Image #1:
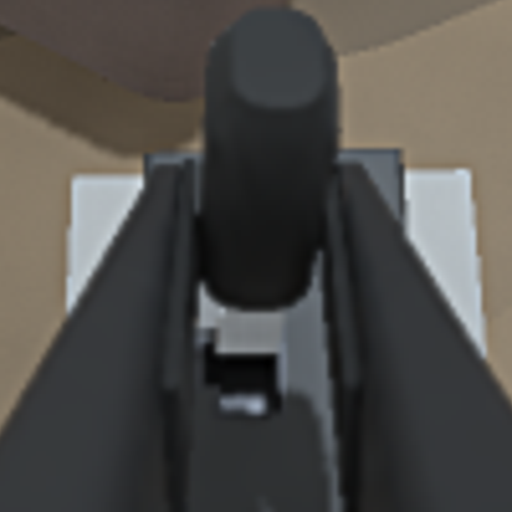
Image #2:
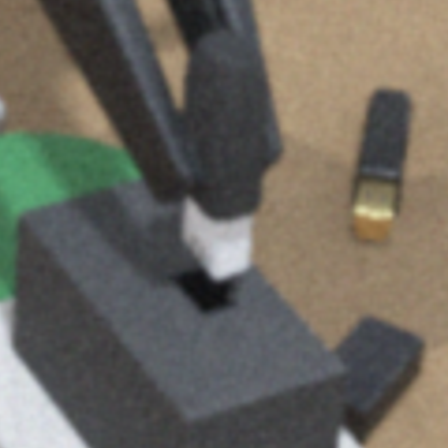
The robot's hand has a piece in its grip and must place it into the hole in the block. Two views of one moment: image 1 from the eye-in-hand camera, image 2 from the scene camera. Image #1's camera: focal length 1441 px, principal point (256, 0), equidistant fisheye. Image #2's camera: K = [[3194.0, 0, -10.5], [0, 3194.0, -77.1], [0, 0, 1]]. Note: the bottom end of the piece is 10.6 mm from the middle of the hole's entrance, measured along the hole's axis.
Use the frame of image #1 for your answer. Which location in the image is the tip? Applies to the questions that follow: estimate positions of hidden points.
(247, 308)

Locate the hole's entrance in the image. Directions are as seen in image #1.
(249, 364)

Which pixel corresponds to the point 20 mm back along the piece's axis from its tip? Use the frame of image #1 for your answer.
(257, 221)

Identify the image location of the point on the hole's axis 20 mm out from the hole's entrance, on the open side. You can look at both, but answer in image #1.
(247, 301)

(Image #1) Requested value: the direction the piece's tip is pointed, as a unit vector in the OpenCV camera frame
[-0.06, 0.62, 0.78]

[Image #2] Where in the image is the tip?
(215, 254)

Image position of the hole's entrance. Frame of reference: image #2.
(202, 290)

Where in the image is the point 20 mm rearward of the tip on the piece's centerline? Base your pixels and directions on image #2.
(221, 172)

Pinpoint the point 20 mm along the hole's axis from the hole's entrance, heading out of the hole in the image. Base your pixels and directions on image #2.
(210, 203)

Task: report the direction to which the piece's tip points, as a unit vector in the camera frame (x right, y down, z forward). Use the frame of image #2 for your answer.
[0.00, 0.79, 0.61]

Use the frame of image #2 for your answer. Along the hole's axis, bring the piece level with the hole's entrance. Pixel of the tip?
(211, 300)

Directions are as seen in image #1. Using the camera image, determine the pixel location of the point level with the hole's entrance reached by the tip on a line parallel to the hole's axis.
(248, 341)

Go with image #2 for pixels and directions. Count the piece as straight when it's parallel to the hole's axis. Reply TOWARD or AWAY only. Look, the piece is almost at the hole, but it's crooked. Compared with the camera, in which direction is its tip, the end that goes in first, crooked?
AWAY

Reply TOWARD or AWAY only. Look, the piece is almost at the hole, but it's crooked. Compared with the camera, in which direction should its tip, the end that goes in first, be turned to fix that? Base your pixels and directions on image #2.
TOWARD

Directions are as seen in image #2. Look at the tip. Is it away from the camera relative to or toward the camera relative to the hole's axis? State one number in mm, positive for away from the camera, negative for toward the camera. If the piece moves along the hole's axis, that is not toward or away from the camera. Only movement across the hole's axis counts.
-2.4

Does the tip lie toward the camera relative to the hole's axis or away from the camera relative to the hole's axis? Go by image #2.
toward
